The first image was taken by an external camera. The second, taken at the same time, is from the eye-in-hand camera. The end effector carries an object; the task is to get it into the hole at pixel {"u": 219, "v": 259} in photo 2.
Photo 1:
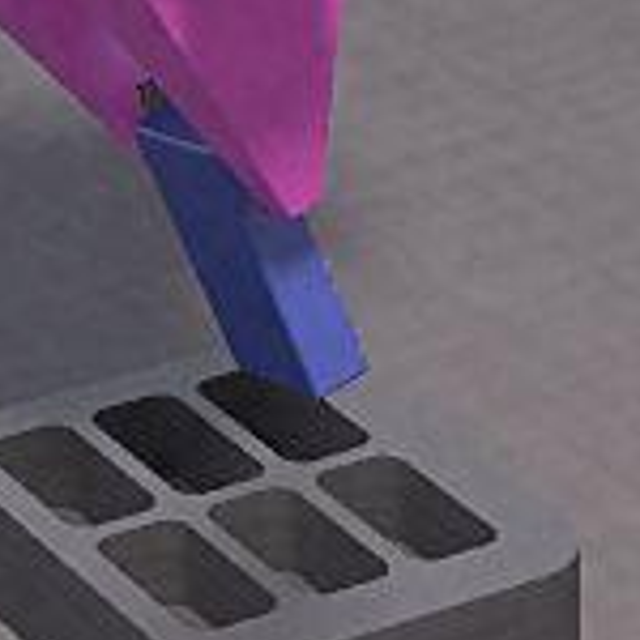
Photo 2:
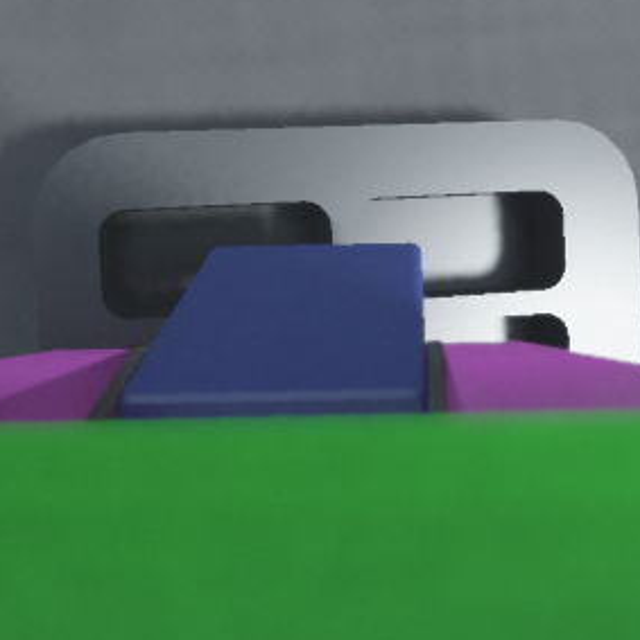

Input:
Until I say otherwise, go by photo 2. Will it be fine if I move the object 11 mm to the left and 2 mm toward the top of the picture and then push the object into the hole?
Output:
Not yet. Swing the object's back end 12 deg to the right and 17 deg toward the top of the picture, pivoting on its tip. Then make that move, and push it straight in.
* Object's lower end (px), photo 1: [303, 368]
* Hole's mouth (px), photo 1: [282, 412]
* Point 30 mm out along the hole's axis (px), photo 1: [278, 225]
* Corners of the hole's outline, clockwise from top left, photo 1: [187, 384], [271, 360], [379, 441], [293, 467]
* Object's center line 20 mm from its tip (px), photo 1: [250, 248]
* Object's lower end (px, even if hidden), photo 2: [317, 280]
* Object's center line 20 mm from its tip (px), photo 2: [300, 346]
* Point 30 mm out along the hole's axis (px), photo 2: [226, 266]
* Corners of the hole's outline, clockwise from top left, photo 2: [96, 210], [330, 199], [336, 305], [103, 321]
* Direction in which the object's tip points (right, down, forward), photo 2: [-0.01, -0.31, 0.95]
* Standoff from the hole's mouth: 13 mm
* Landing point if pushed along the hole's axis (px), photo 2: [305, 276]
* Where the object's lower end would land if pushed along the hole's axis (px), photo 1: [305, 448]

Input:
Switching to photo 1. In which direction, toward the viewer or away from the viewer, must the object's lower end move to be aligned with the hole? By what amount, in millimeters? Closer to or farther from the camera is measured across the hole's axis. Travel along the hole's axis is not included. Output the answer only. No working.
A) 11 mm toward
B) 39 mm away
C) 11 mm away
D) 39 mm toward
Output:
C

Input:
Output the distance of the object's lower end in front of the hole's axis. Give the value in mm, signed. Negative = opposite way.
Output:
11
